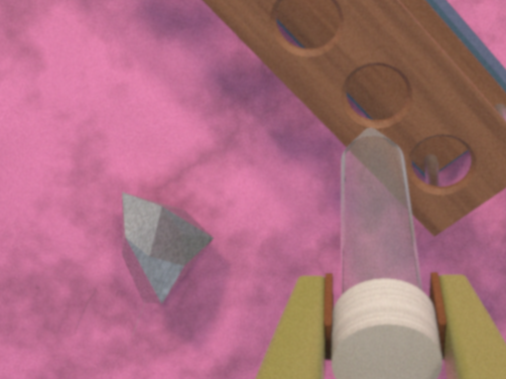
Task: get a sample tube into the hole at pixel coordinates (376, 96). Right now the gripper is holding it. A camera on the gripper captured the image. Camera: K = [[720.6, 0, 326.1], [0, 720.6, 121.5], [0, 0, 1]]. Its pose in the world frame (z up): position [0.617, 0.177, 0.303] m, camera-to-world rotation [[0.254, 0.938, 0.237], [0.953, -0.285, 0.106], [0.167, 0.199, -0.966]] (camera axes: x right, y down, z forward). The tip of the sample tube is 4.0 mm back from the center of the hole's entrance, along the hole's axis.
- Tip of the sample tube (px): (370, 134)
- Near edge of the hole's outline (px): (378, 67)
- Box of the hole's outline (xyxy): [346, 67, 407, 124]
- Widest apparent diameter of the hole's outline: 62 px
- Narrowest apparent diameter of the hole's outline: 57 px
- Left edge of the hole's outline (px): (345, 94)
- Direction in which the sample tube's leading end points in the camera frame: [0.02, -0.49, 0.87]
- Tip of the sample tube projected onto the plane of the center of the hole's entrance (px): (370, 128)
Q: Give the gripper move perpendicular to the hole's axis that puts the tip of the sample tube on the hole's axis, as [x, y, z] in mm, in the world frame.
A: [-10.2, 3.8, 2.9]
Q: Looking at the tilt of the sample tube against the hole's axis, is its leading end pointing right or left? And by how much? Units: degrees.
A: Left, 4°
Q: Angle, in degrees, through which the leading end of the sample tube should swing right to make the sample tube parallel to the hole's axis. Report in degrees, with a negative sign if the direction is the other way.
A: 4
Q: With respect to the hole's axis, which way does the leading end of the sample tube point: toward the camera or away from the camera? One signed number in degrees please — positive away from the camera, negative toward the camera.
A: -4
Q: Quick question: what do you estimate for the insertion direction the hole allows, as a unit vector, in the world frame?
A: [-0.16, 0.29, -0.94]
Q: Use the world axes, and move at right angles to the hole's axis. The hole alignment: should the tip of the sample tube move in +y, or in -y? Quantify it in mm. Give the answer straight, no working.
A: +y, 3.8 mm
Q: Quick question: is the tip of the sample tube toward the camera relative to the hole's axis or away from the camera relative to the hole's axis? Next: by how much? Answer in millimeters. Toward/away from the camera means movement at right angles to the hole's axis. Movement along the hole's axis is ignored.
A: Away, 11.2 mm
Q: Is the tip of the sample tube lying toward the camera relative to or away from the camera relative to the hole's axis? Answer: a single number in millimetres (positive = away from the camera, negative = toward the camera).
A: 11.2
